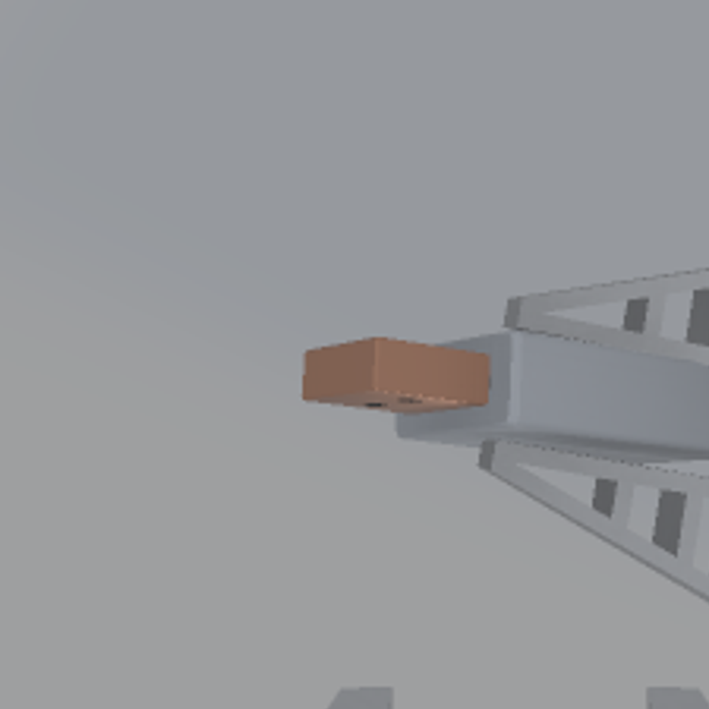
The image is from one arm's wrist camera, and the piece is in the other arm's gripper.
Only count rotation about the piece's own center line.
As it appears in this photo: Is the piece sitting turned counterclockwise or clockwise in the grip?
Counterclockwise
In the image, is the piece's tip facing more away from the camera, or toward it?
Toward
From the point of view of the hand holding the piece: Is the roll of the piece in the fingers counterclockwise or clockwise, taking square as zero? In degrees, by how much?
Clockwise, 10 degrees
